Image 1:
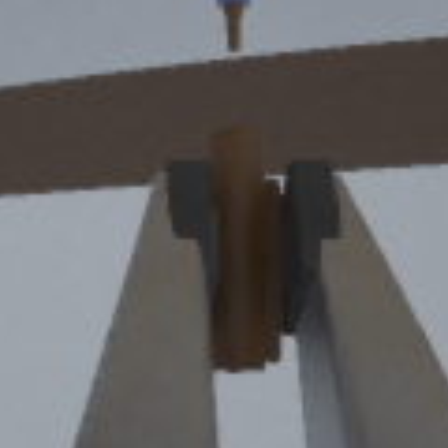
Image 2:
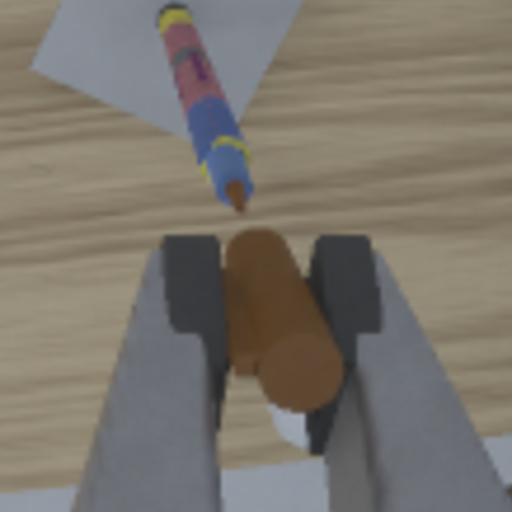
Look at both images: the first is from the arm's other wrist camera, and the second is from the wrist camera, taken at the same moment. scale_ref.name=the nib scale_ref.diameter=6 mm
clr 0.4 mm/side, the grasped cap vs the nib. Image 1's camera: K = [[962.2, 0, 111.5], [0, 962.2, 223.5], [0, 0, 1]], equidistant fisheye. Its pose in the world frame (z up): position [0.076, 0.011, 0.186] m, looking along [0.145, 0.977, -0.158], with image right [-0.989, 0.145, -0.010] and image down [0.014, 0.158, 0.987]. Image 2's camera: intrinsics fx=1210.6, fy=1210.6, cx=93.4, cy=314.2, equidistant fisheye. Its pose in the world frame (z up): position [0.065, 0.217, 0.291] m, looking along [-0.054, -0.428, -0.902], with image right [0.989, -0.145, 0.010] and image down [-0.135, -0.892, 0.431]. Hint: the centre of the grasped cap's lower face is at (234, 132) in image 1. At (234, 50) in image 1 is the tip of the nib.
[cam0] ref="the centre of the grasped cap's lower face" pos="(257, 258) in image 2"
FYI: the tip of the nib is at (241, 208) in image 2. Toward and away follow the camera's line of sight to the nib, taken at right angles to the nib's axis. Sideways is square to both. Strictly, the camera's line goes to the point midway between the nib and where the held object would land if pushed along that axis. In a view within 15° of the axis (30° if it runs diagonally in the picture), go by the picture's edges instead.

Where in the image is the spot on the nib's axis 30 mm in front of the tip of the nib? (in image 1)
(237, 239)
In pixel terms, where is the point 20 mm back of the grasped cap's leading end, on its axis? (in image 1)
(236, 263)
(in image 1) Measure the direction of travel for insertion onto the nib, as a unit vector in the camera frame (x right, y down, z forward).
[0.01, -0.99, 0.16]
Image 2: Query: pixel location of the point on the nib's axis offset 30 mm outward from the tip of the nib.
(272, 299)
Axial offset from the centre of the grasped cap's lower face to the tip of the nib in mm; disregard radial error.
13.8 mm
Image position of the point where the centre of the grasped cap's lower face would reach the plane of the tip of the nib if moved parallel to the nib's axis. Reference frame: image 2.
(244, 220)
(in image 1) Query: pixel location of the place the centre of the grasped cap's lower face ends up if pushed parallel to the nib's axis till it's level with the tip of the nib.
(232, 47)
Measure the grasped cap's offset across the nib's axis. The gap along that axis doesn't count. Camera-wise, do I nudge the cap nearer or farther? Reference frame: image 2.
nearer
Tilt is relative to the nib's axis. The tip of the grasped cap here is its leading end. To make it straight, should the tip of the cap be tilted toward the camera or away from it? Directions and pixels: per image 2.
The tip should be tilted 4° toward the camera.
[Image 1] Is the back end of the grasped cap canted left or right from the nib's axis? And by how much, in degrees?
0 degrees
